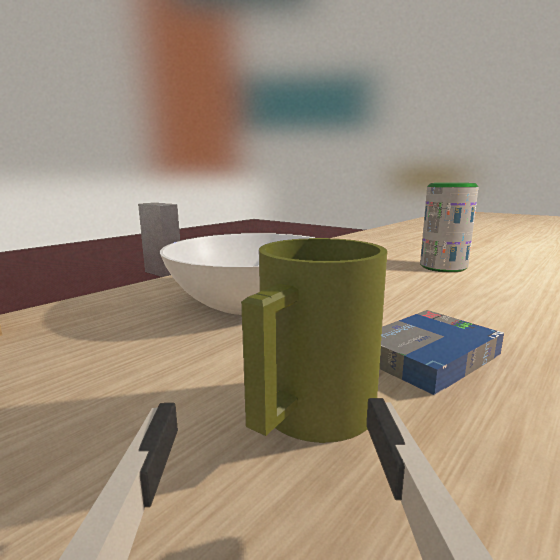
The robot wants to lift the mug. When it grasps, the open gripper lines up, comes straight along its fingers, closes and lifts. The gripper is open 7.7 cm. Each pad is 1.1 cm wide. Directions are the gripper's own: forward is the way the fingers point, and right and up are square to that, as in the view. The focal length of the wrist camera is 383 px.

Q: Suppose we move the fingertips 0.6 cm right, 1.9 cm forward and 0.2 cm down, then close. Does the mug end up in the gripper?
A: No.
